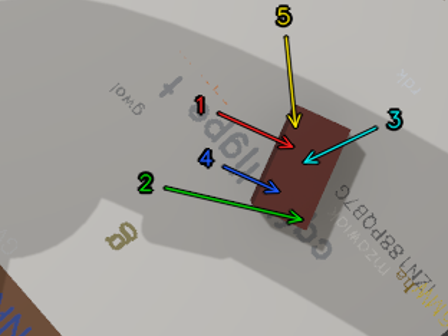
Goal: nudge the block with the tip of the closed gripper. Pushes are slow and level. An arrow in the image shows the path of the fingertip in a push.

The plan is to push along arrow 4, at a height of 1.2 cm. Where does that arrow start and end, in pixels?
From (224, 166) to (278, 191)

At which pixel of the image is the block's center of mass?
(299, 165)

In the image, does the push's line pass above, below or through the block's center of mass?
Below it

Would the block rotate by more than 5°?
Yes
